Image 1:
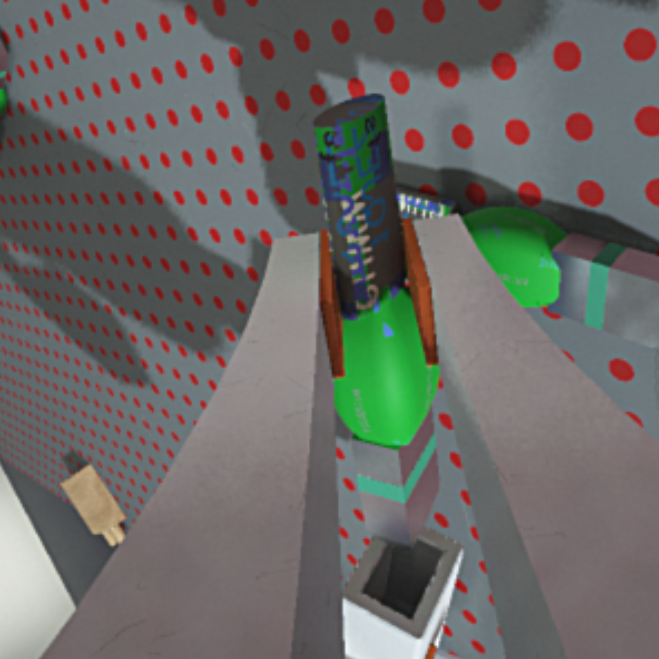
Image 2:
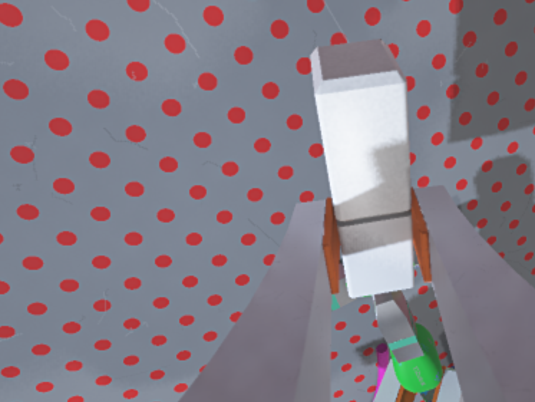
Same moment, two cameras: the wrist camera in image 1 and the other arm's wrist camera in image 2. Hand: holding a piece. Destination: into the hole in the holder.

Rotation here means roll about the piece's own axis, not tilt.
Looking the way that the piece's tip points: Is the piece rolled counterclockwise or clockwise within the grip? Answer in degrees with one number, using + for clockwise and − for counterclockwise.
30

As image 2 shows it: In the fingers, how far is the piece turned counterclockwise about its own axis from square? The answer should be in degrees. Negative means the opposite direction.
30

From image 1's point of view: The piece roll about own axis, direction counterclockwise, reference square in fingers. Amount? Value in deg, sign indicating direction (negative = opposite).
-30

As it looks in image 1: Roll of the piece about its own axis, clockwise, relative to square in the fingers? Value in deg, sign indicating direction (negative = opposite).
30
